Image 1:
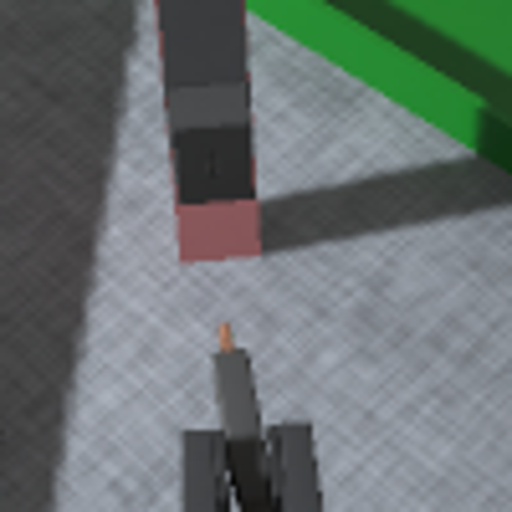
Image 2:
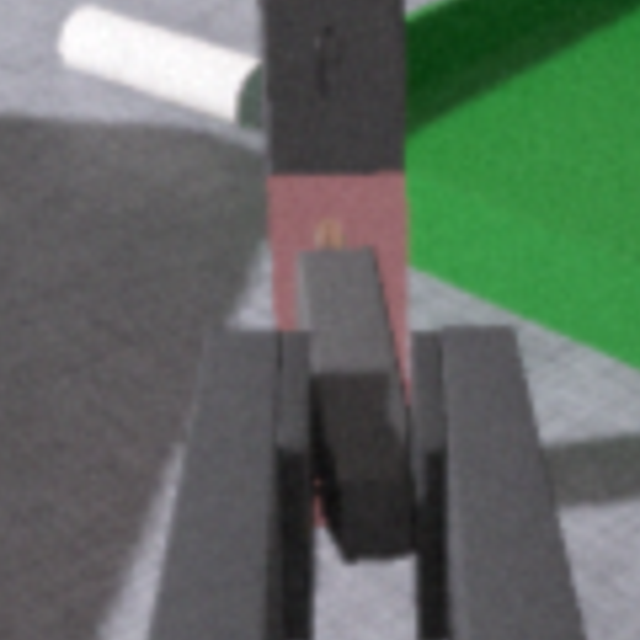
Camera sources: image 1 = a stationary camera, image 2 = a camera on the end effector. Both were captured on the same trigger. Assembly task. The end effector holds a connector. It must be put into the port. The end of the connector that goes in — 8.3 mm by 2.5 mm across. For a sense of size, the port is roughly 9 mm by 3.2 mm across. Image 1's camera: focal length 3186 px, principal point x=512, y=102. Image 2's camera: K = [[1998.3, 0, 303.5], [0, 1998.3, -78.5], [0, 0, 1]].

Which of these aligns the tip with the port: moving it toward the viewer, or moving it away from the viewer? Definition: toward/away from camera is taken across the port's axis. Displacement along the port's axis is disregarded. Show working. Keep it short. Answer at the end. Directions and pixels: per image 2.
Image 2: tip at x=329, y=256, port at x=330, y=63
Image 1: tip at x=224, y=333, port at x=212, y=164
Let g be the gap along the axis, d the offset away from image 2's camera, and s the offset to the right in image 2
s ≈ -0.4 mm
In image 2 it looks 18.3 mm out along the axis: 0.43 g + 0.9 d = 18.3
In image 1 it looks 33.7 mm out along the axis: 0.82 g + 0.57 d + 0.01 s = 33.7
Solving: g = 40.4 mm, d = 1.0 mm
Answer: toward
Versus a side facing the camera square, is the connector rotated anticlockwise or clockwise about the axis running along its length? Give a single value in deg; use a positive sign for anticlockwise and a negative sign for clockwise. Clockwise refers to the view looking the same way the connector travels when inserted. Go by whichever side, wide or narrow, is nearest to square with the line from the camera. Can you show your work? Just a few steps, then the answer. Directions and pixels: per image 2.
Across its tip, its midline runs from x=316, y=256 to x=342, y=255
Square to the camera, that would run from x=316, y=258 to x=342, y=253
So it's rolled about 8° clockwise
Answer: -8
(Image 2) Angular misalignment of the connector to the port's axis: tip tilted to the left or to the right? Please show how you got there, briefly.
Tip at x=329, y=256
30 mm back along its center line: x=362, y=445
If it were straight, that would be at x=331, y=448
The difference has a component of 31.1 px to the right
At about 12.31 px/mm, that's 31.1 / 12.31 = 2.5 mm
Its back end leans asin(2.5 / 30) = 5° that way, so its tip points to the left
Answer: left
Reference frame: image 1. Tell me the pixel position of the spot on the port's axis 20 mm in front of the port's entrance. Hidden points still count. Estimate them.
x=219, y=245
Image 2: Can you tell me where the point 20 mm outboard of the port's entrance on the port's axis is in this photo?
x=331, y=145
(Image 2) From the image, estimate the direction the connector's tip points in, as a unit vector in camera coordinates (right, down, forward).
[-0.08, -0.36, 0.93]
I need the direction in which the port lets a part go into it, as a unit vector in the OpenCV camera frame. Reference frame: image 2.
[0.01, -0.37, 0.93]
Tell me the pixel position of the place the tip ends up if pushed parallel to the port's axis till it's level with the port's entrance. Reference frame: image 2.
x=327, y=72
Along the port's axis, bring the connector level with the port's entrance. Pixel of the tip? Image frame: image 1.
x=210, y=168
